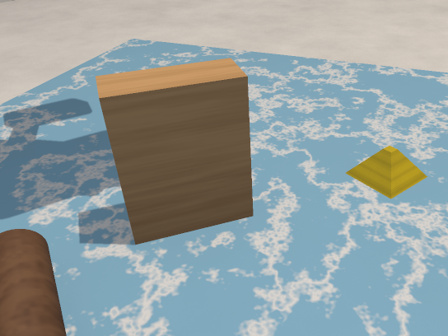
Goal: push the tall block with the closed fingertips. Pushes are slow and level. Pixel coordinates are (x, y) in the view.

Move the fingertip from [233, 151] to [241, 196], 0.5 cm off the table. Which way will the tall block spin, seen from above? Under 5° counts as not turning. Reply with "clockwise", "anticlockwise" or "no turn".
clockwise
